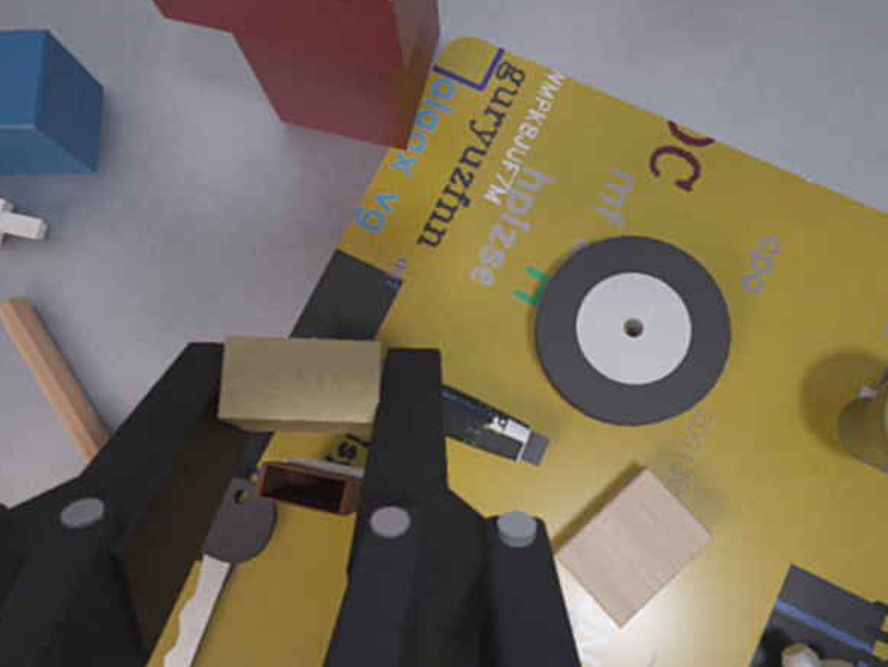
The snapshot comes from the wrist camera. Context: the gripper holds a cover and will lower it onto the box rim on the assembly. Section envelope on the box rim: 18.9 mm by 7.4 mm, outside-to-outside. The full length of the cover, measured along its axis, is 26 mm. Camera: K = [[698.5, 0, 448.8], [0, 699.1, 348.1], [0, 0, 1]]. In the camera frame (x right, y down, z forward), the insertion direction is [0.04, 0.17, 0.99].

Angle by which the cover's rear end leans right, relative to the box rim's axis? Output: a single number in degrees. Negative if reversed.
8
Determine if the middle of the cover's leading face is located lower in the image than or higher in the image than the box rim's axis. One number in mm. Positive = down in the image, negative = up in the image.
-17.3
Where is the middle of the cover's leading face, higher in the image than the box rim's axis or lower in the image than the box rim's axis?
Higher
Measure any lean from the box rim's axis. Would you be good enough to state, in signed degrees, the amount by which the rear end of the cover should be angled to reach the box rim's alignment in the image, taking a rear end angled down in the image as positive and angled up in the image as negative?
+2°
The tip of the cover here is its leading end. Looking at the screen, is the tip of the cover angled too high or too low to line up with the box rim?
Too low
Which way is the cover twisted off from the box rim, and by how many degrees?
Counterclockwise, 10°
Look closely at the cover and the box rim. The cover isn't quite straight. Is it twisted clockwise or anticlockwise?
anticlockwise
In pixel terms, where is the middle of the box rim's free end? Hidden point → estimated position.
[302, 488]
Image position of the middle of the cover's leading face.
[315, 399]
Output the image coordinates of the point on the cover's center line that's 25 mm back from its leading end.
[302, 380]
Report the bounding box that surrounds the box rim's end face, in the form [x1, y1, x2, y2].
[253, 460, 352, 517]
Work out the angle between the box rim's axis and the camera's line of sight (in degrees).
14°
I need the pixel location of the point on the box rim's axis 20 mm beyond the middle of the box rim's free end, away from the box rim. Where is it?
[274, 492]
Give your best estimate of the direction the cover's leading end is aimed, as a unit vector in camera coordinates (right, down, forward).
[-0.10, 0.19, 0.98]
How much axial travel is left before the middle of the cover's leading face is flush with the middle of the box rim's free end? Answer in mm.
Can't tell exactly when looking along the axis: about 5 to 21 mm. A side view would settle it.
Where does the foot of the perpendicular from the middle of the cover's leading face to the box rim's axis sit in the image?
[293, 489]
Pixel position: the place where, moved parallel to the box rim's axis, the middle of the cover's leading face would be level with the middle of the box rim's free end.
[323, 402]
